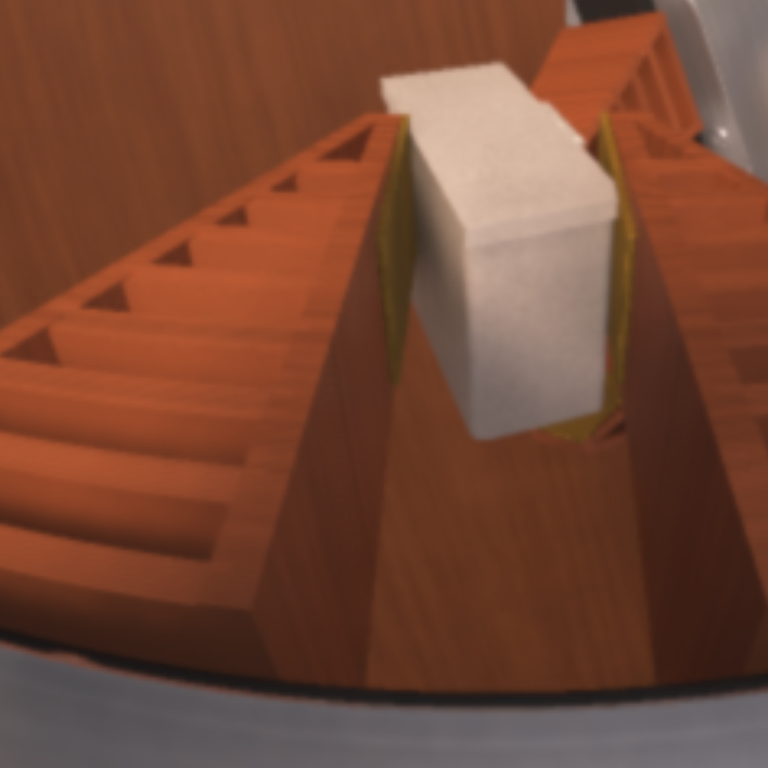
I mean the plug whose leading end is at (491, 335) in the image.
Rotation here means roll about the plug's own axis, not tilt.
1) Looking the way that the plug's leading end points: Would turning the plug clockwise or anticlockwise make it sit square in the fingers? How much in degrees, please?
19 deg clockwise

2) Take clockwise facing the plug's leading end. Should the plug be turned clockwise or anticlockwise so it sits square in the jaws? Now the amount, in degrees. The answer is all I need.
19 deg anticlockwise

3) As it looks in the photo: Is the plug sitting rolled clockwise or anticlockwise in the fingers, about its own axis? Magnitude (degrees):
19 deg anticlockwise

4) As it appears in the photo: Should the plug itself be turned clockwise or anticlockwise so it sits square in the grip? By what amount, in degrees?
19 deg clockwise
